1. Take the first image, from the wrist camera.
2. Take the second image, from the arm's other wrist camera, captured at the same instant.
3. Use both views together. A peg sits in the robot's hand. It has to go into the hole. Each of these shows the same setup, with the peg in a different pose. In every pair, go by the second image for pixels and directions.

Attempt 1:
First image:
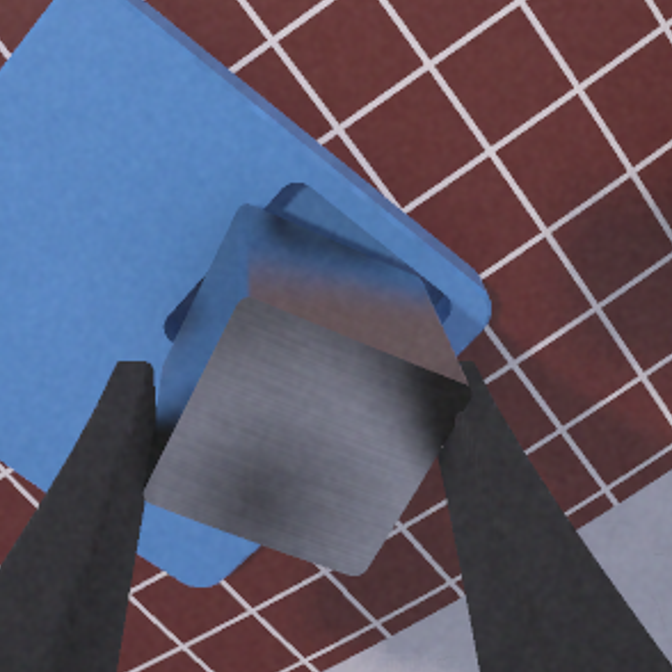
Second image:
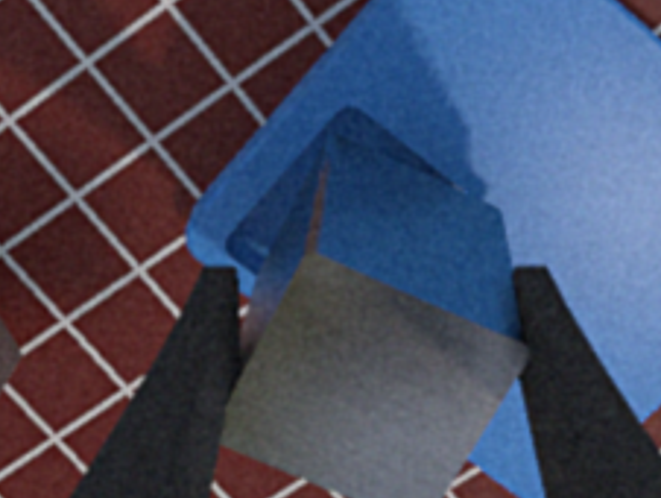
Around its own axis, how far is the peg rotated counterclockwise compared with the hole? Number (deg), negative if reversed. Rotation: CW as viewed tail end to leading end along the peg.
+14.7
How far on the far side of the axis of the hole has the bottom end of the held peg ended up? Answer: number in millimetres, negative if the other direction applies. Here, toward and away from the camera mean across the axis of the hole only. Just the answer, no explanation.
+1
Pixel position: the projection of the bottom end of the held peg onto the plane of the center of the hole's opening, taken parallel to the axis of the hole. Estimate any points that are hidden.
[376, 238]
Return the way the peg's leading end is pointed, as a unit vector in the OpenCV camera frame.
[0.04, -0.29, 0.96]

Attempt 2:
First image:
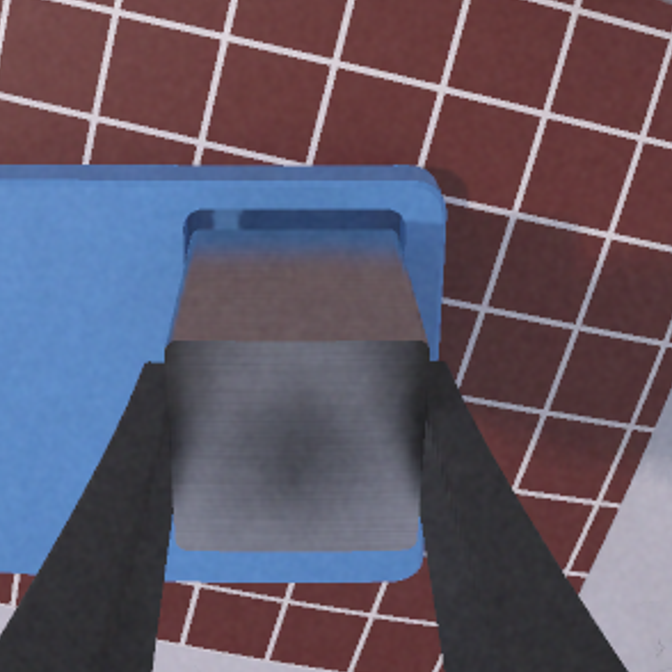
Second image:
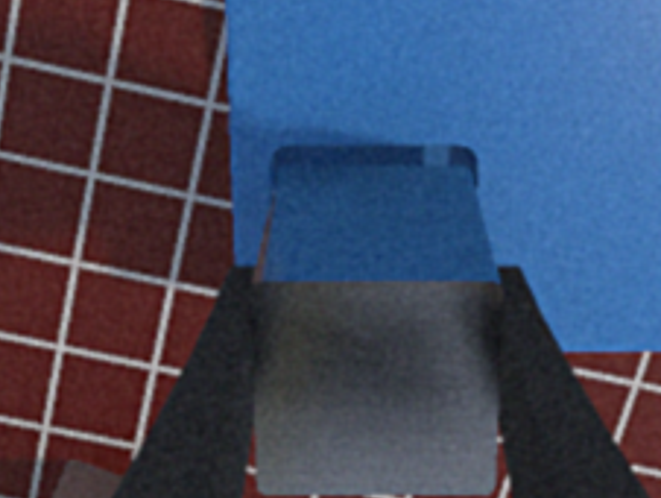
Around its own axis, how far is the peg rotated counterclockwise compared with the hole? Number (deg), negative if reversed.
0.0
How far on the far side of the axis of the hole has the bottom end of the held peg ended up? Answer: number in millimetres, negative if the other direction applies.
0
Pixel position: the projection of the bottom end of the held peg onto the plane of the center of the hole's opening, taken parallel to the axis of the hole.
[373, 241]
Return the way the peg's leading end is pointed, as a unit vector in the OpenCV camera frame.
[0.00, -0.25, 0.97]

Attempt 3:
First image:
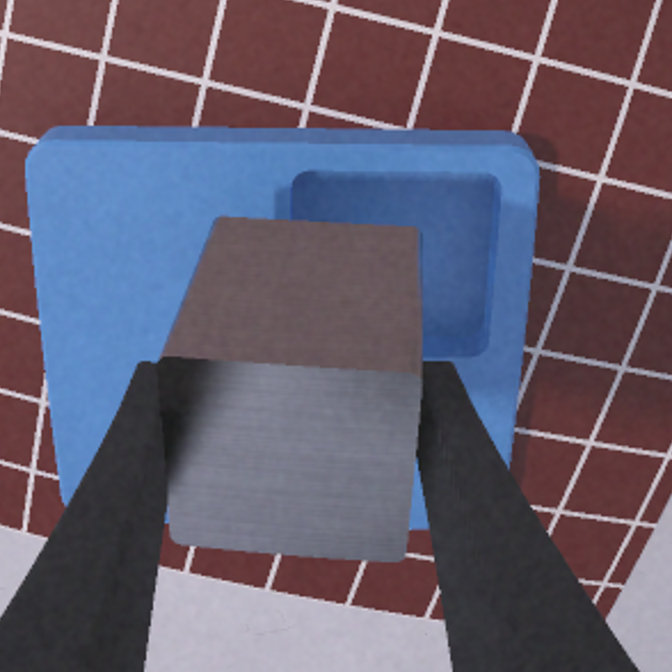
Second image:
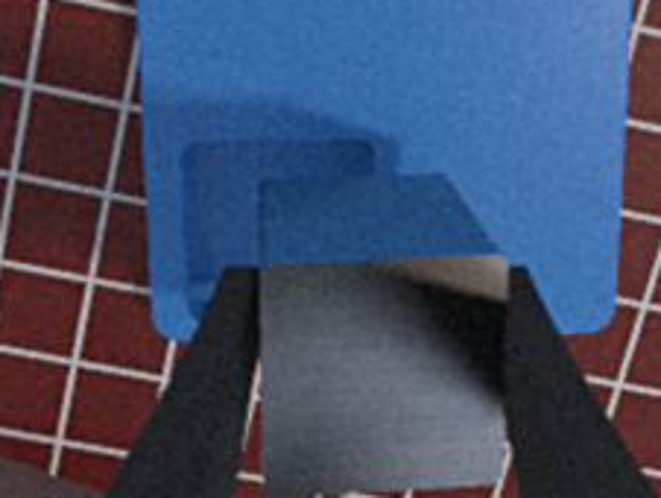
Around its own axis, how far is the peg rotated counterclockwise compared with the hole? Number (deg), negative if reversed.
-0.6
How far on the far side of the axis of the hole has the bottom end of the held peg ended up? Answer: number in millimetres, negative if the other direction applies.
-1
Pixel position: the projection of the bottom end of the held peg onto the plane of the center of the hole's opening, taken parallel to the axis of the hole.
[352, 229]
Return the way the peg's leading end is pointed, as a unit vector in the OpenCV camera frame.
[-0.12, -0.14, 0.98]

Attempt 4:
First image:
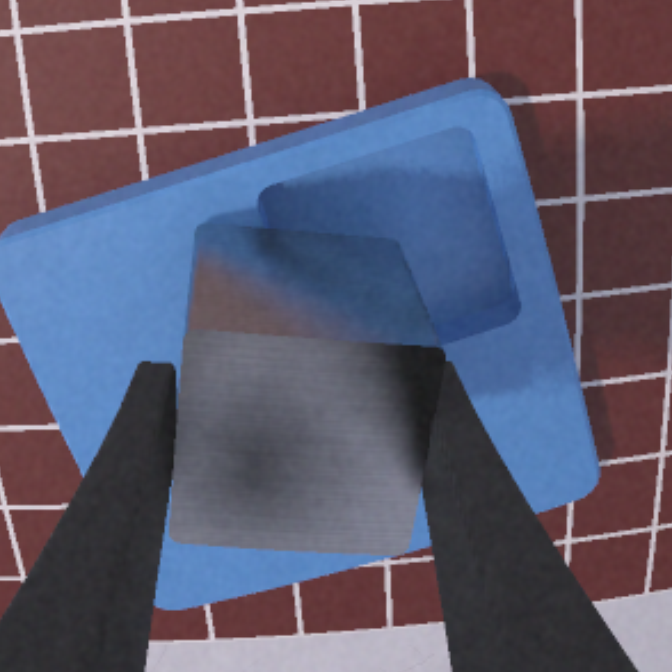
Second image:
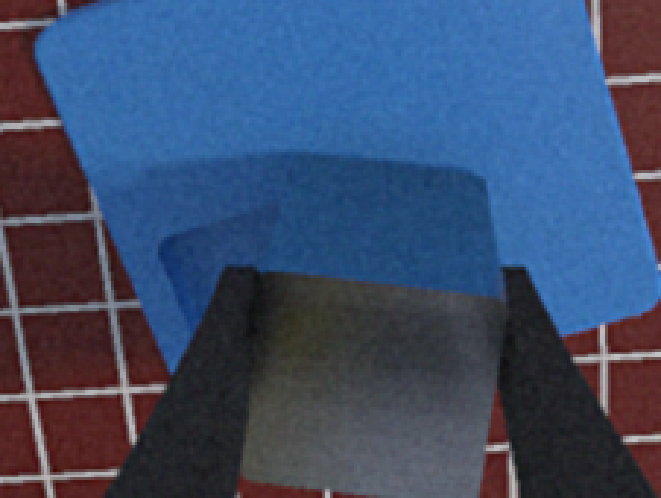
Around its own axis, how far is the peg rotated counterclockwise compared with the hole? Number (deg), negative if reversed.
-24.4
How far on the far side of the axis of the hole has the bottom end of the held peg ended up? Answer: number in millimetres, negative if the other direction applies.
-14
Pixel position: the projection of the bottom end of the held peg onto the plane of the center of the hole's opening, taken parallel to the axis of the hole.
[379, 246]
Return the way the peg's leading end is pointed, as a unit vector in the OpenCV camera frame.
[0.04, -0.26, 0.96]
